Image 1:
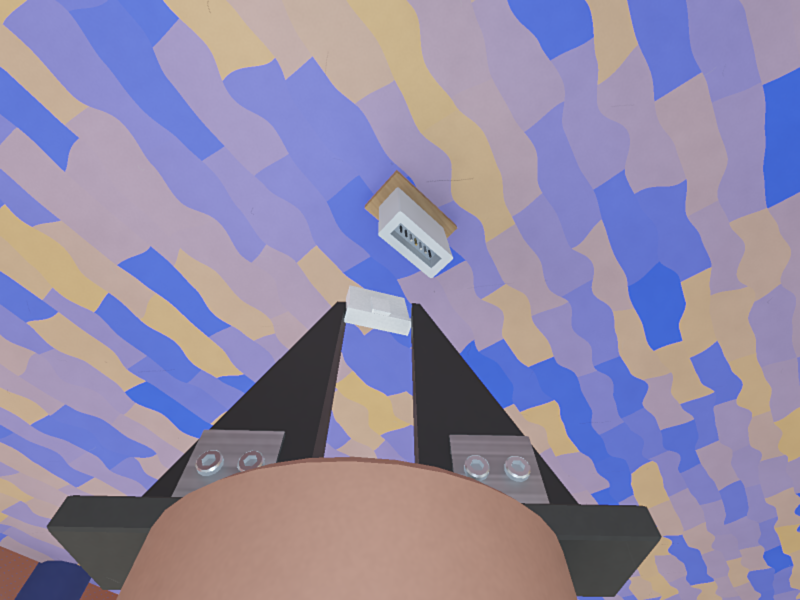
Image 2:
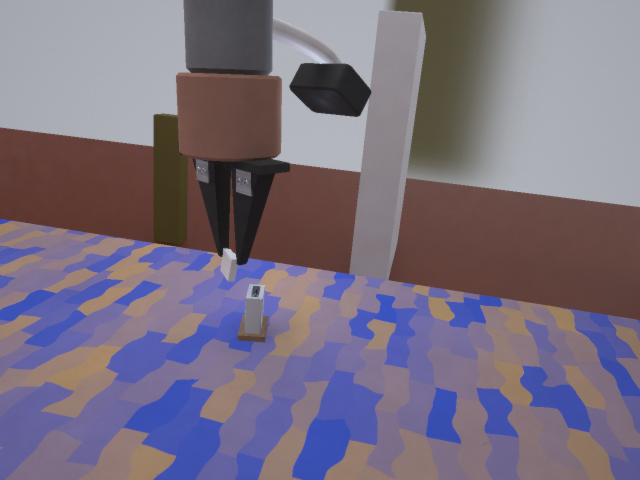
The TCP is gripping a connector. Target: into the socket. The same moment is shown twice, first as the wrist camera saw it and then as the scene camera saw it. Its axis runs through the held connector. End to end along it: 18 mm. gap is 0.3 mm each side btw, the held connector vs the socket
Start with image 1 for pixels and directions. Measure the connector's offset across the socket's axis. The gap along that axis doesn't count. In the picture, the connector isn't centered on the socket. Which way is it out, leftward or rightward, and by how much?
Leftward, 16.1 mm
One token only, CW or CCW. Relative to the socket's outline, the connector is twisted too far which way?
CCW
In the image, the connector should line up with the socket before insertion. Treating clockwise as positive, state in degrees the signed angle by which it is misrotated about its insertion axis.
-24.7°
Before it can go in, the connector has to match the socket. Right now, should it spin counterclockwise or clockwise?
clockwise
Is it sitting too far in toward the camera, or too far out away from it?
Too far out away from it
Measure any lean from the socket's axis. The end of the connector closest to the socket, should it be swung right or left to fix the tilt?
It should be swung right.
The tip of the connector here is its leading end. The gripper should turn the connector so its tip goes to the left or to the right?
So the tip goes to the right.
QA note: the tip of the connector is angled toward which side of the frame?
Left
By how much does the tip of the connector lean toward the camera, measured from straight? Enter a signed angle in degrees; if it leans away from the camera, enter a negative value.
-4.6°
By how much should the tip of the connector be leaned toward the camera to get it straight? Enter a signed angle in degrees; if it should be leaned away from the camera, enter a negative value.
4.6°
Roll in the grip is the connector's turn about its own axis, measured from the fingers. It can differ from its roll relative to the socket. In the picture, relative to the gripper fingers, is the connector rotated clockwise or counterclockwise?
It's rotated clockwise.
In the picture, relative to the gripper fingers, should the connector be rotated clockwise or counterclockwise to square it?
It should be rotated counterclockwise.
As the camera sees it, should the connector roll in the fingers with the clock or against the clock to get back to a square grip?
against the clock
